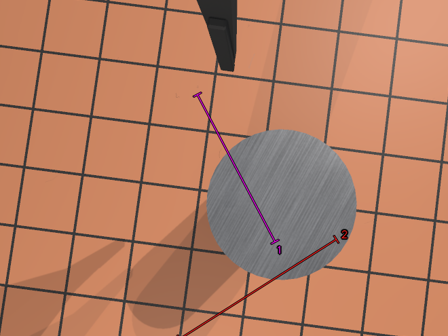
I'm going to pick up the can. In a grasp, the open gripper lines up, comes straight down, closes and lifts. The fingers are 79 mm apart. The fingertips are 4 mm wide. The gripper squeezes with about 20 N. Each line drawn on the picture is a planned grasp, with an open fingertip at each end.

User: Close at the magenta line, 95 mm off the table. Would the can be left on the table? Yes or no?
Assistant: Yes
